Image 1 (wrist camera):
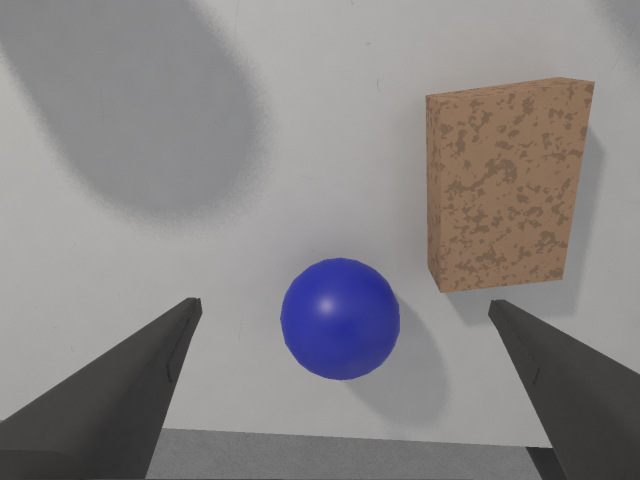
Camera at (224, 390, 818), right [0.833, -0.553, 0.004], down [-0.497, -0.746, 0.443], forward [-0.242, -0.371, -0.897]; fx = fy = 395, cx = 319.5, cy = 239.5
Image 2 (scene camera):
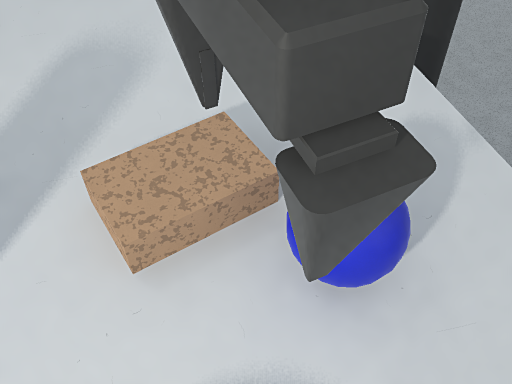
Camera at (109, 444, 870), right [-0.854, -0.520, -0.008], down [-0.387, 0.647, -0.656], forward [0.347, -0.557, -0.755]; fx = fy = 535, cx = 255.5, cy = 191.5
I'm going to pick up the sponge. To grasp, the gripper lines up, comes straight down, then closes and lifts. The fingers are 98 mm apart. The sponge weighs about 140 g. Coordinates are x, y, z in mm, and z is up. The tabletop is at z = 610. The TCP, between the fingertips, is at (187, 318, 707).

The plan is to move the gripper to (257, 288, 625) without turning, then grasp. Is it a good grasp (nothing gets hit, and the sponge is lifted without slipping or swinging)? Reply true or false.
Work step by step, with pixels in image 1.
Open fingertips: (387, 188) and (577, 189)
Their height above the table: 15 mm
Way in: clear.
The fingers overlap it by 13 mm from their tips.
Width at the pads: 66 mm
Once gripped, the pads press on it about 10° from head-on.
Weight: about 140 g
Center of mass: (496, 191), 1 mm horizontally from the middle of where it's gripped
The pads can hold that.
Answer: true
